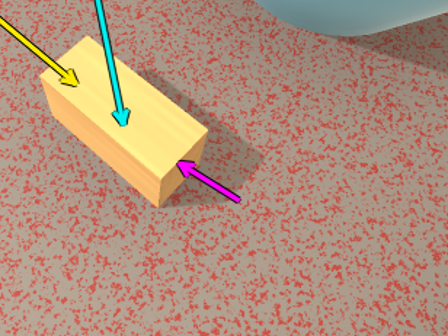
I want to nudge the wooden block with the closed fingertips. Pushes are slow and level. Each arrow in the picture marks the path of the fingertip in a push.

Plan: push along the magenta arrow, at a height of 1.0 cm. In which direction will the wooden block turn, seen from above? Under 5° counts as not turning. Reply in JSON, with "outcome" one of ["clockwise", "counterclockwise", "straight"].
{"outcome": "straight"}
